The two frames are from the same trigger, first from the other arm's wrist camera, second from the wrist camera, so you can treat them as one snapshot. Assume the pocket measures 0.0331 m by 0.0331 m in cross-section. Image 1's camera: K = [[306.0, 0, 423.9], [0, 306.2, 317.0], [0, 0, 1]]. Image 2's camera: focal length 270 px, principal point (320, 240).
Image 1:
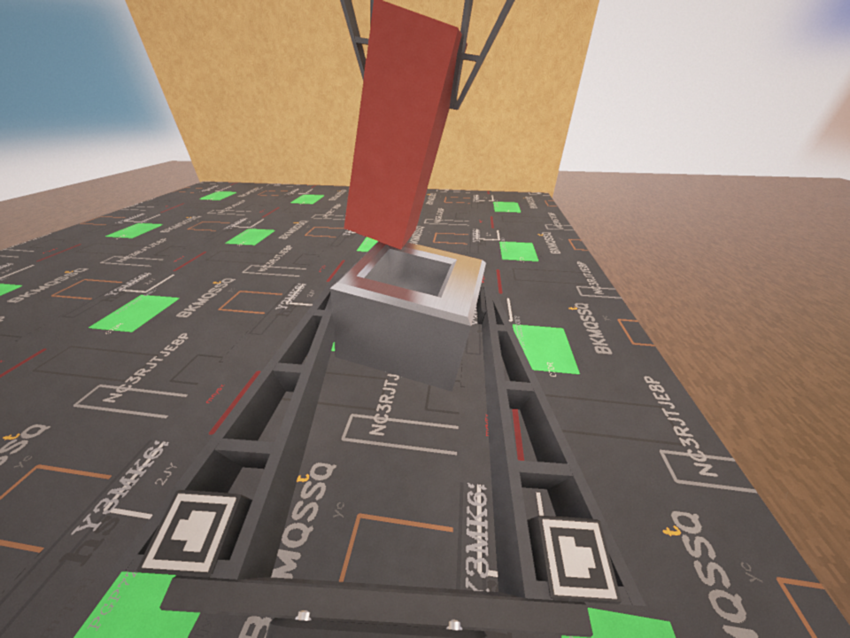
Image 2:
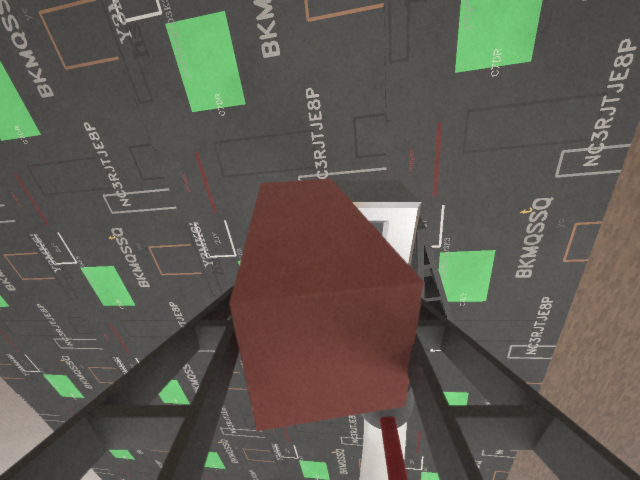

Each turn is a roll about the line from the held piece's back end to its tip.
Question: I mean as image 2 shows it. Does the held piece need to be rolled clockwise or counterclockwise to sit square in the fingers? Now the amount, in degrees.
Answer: clockwise, 2 degrees
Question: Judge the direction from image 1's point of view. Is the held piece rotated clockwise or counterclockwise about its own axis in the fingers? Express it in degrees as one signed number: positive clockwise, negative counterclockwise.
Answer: -2
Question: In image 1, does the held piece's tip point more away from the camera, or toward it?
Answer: away
